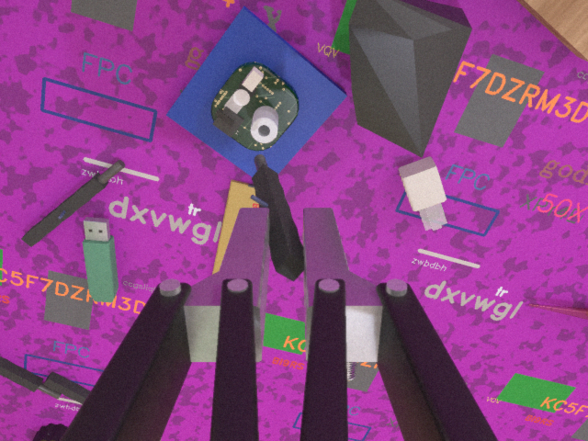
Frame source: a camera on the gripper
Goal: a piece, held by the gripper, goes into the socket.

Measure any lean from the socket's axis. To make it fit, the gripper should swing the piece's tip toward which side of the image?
Right
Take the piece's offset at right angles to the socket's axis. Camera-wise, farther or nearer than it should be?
Farther
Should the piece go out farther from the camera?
No
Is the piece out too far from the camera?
Yes
